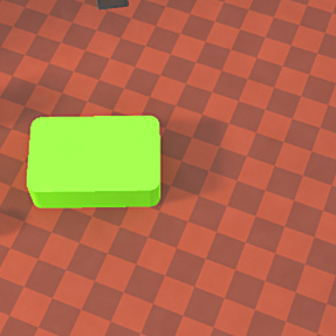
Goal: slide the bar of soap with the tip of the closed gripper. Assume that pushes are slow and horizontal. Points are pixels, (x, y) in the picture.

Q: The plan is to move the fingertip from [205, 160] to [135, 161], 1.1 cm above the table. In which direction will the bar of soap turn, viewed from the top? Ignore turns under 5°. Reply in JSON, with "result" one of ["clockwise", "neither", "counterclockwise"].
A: {"result": "neither"}

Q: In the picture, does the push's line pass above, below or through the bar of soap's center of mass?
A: Through it

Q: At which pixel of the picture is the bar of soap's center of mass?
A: [95, 161]
